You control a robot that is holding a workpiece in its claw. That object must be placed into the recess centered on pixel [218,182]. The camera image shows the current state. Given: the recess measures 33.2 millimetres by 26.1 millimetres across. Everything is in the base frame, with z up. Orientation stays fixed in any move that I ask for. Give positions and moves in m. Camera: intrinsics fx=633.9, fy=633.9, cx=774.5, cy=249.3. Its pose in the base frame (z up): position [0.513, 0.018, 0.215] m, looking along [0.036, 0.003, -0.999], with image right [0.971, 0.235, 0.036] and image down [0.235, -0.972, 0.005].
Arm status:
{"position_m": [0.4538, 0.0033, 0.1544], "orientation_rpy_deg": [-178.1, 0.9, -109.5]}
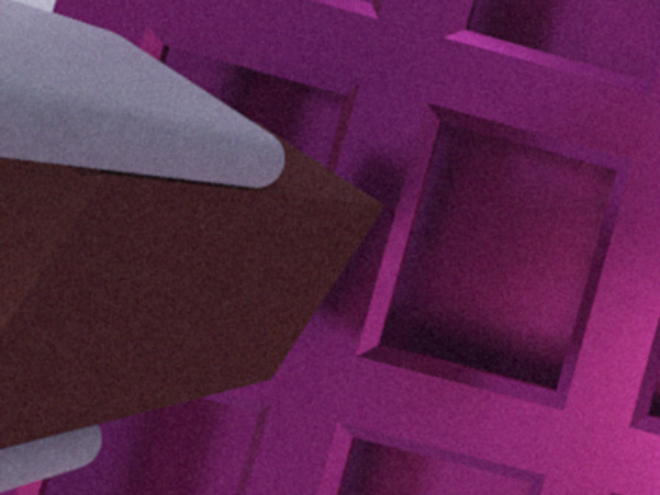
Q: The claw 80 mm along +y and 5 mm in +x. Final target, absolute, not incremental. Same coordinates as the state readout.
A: [0.4588, 0.0833, 0.1544]
